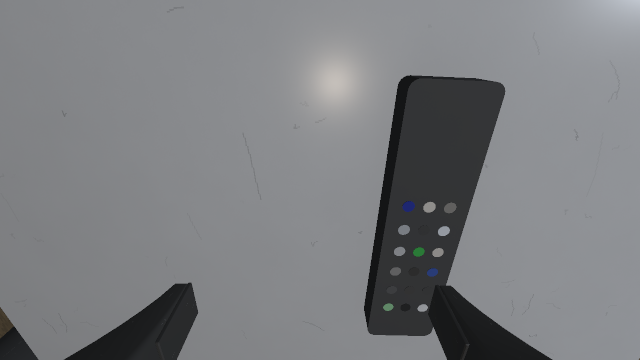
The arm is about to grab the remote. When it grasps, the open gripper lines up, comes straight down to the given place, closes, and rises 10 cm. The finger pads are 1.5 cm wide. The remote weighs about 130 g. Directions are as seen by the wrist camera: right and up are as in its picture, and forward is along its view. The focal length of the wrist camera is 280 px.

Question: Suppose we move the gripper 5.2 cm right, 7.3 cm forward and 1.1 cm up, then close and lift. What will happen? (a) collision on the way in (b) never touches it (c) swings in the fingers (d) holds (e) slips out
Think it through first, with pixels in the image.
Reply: Open fingertips: [329, 230] and [467, 232]
Their height above the table: 1.2 cm
Way in: clear.
The fingers overlap it by 0.7 cm from their tips.
Width at the pads: 4.6 cm
Once gripped, the pads press on it head-on.
Weight: about 130 g
Center of mass: [417, 226], 0.1 cm horizontally from the middle of where it's gripped
The pads can hold that.
Answer: d

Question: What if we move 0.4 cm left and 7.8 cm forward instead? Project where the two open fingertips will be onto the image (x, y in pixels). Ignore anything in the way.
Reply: [243, 246] and [377, 248]

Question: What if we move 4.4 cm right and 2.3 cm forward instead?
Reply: [317, 276] and [509, 277]

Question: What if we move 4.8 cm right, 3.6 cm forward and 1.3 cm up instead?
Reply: [325, 241] and [498, 243]

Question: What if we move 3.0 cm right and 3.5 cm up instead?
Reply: [278, 201] and [513, 204]

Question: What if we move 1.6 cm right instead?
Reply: [237, 297] and [473, 299]

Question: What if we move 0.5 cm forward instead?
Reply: [201, 292] and [426, 294]

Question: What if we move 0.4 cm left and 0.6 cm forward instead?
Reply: [192, 291] and [415, 293]
